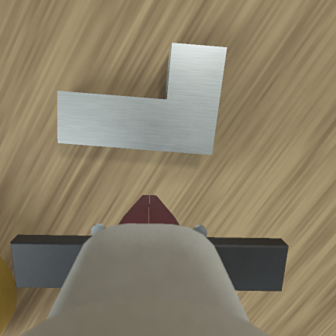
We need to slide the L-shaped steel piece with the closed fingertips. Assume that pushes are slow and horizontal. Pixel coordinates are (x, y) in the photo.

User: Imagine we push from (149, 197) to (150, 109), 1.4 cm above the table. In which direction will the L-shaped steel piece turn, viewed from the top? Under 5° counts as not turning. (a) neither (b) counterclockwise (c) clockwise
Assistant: a
